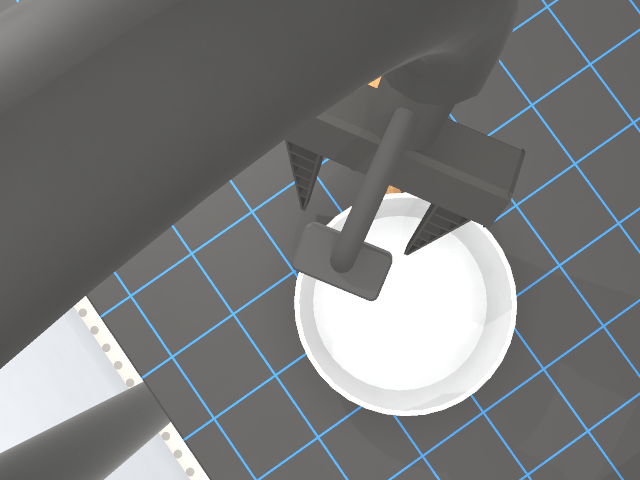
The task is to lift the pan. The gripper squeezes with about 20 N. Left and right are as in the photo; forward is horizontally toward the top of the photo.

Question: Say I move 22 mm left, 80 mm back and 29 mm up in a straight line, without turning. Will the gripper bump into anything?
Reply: No.
